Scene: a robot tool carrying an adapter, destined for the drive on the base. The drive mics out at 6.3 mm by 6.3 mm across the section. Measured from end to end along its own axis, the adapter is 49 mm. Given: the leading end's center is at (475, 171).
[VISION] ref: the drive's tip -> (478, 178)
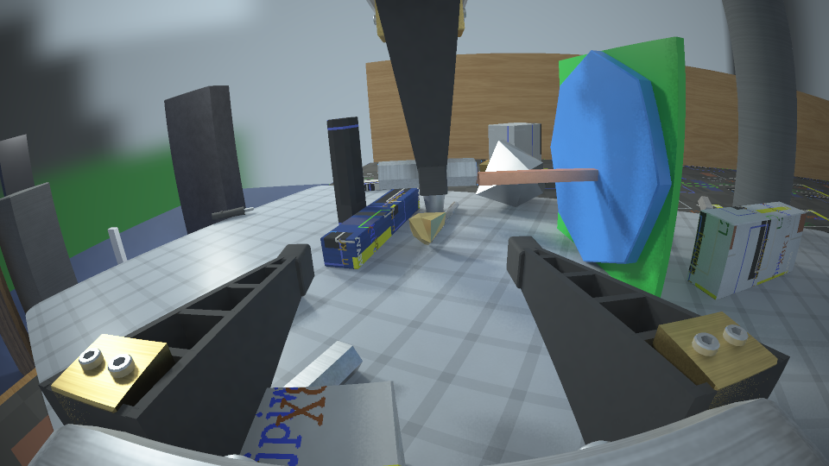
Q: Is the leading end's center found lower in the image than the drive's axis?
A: No
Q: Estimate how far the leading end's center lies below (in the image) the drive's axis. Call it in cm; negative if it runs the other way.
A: -0.4
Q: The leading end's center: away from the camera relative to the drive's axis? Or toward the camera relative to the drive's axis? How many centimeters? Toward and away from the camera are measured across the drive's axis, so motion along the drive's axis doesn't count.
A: Can't tell exactly from this view: somewhere between 0.6 cm toward and 0.6 cm away. I'd look again from closer, or from another side.
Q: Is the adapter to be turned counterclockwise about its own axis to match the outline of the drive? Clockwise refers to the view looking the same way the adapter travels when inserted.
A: No
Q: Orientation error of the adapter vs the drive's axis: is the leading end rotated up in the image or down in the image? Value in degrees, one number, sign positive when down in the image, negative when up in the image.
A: +1.3
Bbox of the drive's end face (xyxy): [476, 171, 479, 186]
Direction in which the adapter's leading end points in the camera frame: [1.00, -0.05, 0.01]
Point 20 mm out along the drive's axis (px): (439, 181)
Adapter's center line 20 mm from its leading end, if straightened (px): (436, 173)
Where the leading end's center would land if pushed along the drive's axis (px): (477, 171)
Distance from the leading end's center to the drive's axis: 0.4 cm
